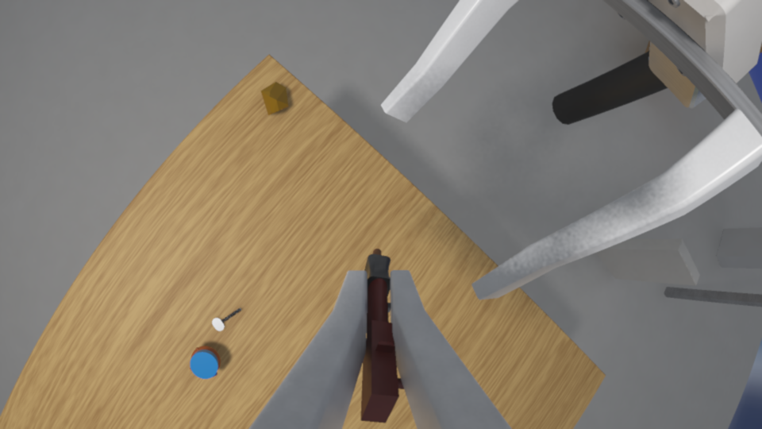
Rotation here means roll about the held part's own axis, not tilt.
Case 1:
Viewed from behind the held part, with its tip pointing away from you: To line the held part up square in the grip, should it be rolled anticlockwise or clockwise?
Anticlockwise

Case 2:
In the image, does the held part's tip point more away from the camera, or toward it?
Away

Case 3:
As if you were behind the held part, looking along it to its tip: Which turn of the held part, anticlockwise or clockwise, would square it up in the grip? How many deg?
12.6 degrees anticlockwise
